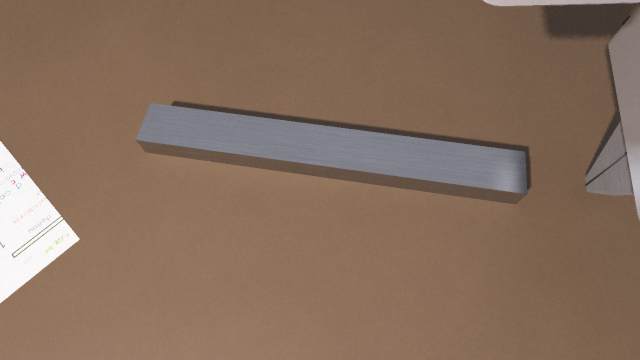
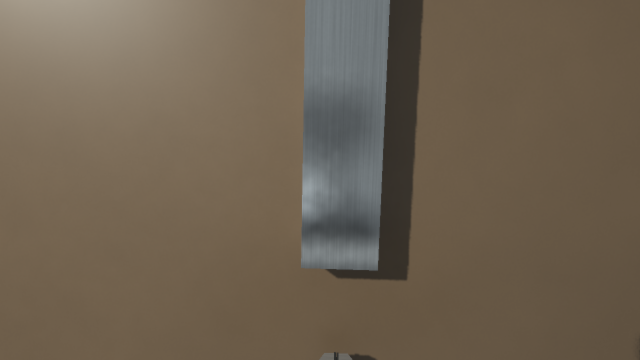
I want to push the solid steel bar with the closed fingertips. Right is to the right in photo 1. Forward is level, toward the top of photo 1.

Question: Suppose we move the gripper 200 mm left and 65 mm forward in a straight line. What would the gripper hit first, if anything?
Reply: The solid steel bar
